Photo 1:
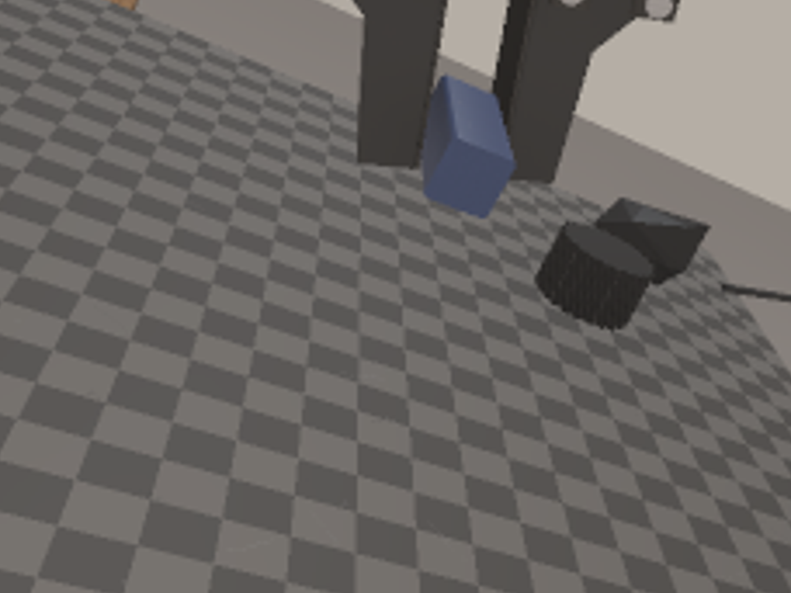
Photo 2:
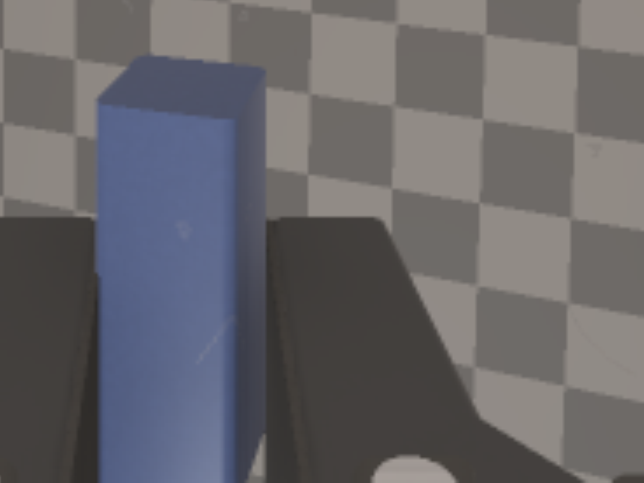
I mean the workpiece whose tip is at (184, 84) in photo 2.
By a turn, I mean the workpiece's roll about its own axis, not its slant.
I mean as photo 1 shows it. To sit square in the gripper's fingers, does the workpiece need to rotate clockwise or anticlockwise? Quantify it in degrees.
17° anticlockwise

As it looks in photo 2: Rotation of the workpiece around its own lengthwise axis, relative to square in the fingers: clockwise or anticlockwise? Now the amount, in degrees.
17° clockwise

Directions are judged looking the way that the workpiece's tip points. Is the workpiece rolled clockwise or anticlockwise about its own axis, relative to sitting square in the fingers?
anticlockwise

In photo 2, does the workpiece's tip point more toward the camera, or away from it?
toward

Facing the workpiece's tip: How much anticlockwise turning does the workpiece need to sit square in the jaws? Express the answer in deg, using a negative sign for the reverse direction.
17
